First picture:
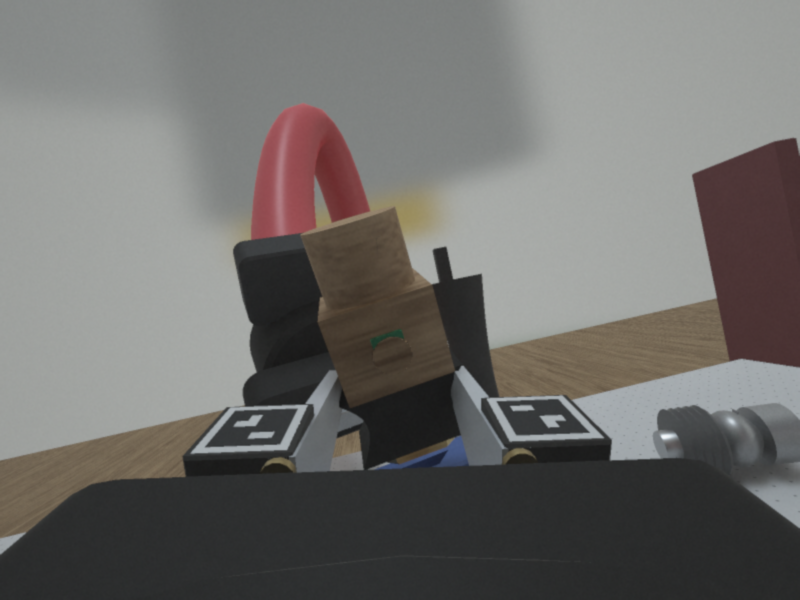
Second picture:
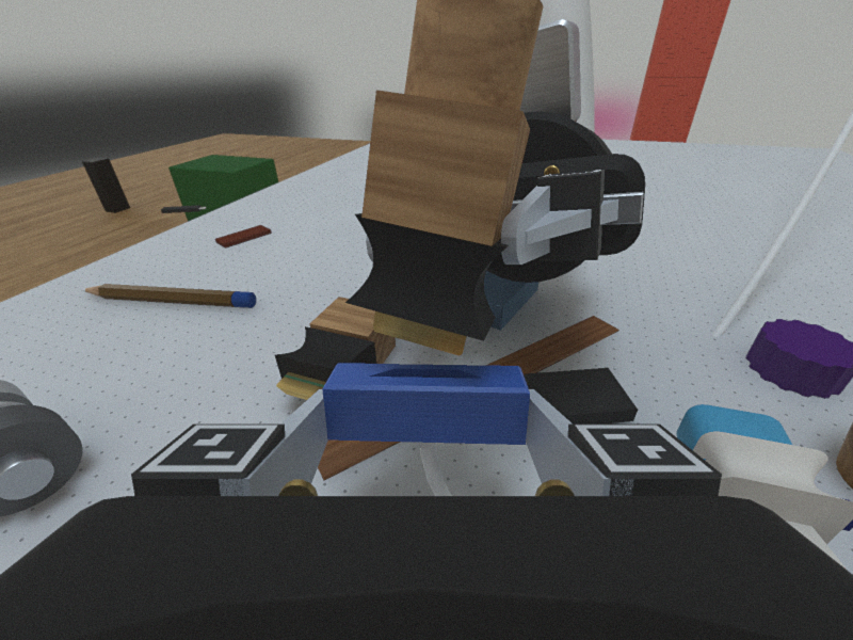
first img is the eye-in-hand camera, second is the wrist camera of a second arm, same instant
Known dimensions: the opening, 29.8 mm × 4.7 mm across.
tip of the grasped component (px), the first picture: [422, 452]
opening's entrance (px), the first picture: [413, 468]
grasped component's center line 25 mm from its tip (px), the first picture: [401, 386]
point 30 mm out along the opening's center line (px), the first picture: [403, 385]
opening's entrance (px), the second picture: [426, 373]
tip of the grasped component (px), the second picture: [417, 341]
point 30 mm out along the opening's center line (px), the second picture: [425, 260]
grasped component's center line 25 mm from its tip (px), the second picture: [434, 249]
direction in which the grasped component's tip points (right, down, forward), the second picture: [-0.17, 0.92, 0.34]
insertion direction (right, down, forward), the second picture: [0.01, 0.94, 0.34]
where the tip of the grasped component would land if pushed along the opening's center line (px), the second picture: [418, 366]
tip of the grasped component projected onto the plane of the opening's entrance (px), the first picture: [424, 472]
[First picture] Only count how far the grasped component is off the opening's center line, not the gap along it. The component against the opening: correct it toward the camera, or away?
away
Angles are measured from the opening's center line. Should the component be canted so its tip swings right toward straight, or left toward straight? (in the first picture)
Left
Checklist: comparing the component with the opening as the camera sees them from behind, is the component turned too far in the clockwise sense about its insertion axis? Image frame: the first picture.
Yes
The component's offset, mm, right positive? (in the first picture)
3 mm
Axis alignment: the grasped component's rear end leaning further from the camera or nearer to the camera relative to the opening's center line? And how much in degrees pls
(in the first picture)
4 degrees nearer
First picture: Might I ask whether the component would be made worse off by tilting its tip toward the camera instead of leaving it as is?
No
